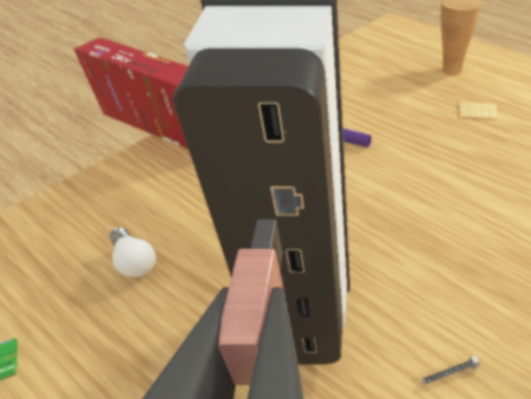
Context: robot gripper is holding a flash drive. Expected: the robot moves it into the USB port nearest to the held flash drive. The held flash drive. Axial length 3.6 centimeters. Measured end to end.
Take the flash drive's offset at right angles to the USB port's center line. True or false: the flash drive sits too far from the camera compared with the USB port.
True
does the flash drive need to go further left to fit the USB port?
yes
